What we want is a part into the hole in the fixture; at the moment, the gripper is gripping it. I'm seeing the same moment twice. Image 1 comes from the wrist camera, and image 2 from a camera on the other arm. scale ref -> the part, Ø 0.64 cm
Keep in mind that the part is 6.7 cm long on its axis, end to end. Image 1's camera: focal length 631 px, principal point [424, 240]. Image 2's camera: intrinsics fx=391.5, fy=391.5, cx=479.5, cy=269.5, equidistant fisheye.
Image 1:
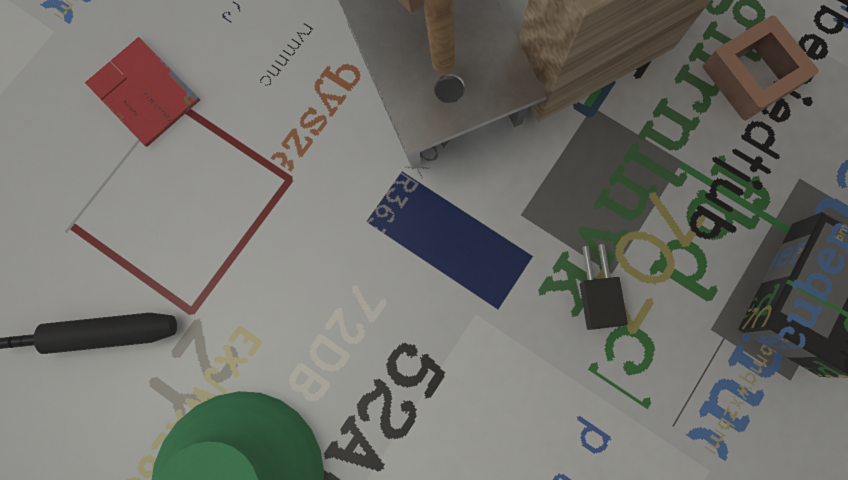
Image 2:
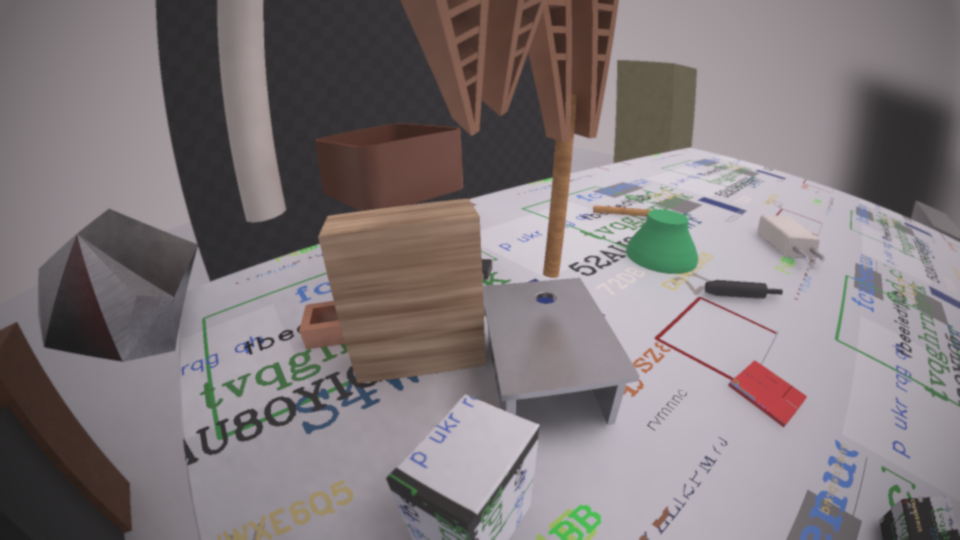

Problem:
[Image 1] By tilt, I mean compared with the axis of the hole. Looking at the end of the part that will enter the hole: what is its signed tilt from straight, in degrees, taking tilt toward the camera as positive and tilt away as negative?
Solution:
-10°
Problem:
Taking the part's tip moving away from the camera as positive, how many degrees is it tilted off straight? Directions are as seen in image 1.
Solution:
10°
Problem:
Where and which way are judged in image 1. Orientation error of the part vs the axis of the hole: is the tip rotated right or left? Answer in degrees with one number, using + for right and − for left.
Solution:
2
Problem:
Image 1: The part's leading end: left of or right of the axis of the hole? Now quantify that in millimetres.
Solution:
left, 2.0 mm
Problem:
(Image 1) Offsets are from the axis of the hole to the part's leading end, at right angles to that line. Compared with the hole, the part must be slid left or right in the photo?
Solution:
Right
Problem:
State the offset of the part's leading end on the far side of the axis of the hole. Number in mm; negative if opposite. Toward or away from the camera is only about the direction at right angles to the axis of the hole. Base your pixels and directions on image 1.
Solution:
2.1
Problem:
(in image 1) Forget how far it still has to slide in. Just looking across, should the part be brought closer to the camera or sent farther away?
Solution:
closer
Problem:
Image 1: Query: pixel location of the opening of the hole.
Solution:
[449, 88]
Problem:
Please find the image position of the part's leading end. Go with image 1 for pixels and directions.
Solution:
[443, 62]
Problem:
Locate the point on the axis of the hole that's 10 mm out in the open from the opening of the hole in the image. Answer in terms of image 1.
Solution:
[450, 73]
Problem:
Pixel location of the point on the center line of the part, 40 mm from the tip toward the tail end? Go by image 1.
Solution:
[438, 4]
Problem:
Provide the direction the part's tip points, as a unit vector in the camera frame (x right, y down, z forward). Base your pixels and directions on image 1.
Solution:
[0.06, 0.03, 1.00]
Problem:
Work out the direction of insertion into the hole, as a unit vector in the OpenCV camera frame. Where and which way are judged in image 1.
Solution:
[0.01, 0.20, 0.98]
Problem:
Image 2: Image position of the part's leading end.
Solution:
[550, 274]
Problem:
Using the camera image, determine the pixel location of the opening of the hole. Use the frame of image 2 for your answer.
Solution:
[545, 297]
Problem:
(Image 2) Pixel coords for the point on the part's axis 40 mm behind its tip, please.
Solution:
[562, 170]
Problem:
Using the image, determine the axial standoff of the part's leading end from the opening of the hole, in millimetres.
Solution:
11.9 mm
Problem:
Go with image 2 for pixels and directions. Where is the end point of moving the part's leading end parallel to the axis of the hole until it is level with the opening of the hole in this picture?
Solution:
[549, 301]
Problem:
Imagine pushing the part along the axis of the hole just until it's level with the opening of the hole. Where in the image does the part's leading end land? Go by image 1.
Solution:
[443, 81]
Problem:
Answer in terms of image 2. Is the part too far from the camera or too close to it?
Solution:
Too close to the camera, by 2.5 mm.
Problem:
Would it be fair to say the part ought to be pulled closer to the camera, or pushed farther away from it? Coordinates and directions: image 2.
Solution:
pushed
